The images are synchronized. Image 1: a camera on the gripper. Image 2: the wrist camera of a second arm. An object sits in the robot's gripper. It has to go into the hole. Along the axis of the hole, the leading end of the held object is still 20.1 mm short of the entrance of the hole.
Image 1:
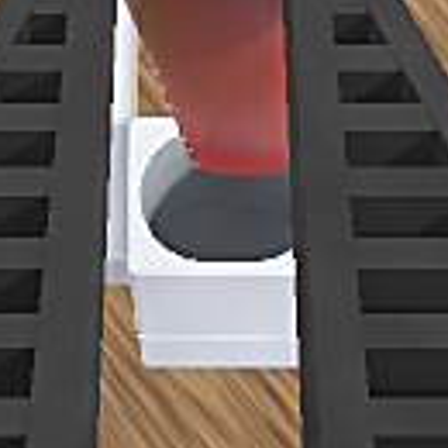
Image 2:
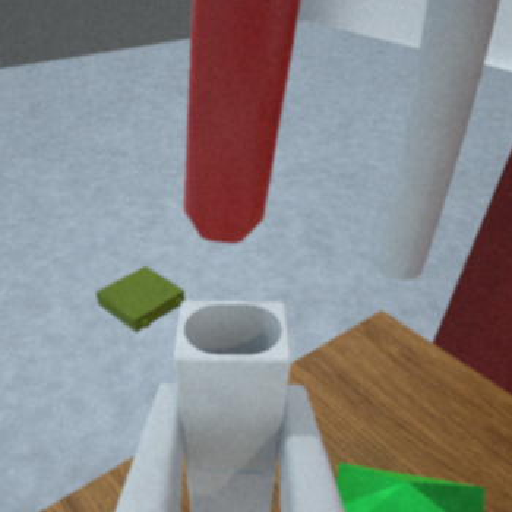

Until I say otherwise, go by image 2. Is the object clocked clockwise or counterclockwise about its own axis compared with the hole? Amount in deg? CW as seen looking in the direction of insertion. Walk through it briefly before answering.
Across its leading end, its midline runs from (198, 231) to (245, 236)
Matched to the hole, that would run from (198, 231) to (245, 236)
So it's rolled about 0°
=> 0 deg
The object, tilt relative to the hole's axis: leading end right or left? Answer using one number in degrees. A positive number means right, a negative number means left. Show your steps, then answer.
Leading end at (221, 234)
20 mm back along its center line: (236, 97)
If it were straight, that would be at (220, 97)
The difference has a component of 15.3 px right
At about 7.9 px/mm, that's 15.3 / 7.9 = 1.9 mm
Its back end leans asin(1.9 / 20) = 5° that way, so its leading end points left
=> -5
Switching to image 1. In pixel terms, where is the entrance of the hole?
(230, 194)
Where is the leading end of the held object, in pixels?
(254, 142)
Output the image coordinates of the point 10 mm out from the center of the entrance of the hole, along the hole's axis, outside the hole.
(231, 170)
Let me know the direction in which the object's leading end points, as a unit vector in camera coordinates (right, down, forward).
[0.10, 0.30, 0.95]
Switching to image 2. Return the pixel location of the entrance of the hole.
(233, 328)
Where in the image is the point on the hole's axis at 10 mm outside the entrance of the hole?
(233, 285)
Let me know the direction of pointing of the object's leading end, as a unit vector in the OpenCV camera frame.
[-0.11, 0.72, 0.69]
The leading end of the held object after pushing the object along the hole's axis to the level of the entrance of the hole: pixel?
(222, 328)
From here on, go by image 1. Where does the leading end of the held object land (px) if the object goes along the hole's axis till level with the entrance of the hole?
(249, 193)
